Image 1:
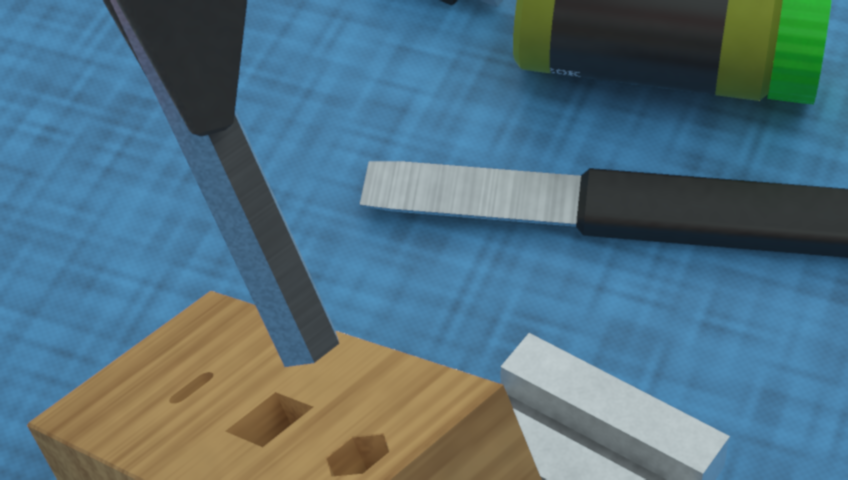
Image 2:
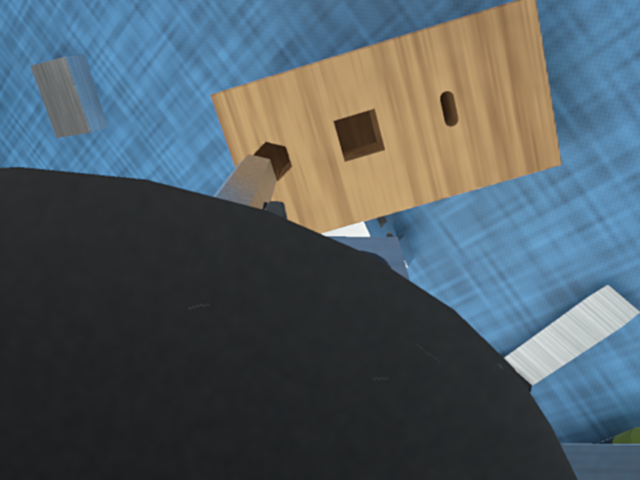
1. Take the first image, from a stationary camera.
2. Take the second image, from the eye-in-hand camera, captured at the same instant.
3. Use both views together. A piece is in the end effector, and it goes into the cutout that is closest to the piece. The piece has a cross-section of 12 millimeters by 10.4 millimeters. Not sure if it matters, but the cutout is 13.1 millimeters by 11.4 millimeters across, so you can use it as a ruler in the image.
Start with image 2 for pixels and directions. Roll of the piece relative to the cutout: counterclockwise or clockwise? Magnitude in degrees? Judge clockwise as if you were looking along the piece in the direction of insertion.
0 degrees

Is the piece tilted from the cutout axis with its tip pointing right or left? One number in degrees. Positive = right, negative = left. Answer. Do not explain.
-1

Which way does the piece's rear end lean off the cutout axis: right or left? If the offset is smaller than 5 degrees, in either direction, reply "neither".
neither

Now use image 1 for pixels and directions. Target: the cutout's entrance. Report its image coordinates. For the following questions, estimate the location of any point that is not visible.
[357, 454]

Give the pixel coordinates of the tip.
[310, 347]

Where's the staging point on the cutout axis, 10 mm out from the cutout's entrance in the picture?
[337, 411]

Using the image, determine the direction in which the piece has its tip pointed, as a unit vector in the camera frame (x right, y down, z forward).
[0.35, 0.83, 0.43]

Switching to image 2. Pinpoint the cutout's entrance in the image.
[271, 161]

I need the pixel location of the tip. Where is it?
[254, 175]

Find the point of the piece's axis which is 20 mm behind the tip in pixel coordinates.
[247, 190]

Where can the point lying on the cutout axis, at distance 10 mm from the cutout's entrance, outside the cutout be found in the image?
[269, 166]

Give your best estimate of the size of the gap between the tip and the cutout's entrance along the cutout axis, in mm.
25.6

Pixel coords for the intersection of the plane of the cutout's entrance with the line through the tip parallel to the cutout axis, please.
[262, 161]

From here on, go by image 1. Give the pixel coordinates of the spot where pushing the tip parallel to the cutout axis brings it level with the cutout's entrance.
[362, 461]
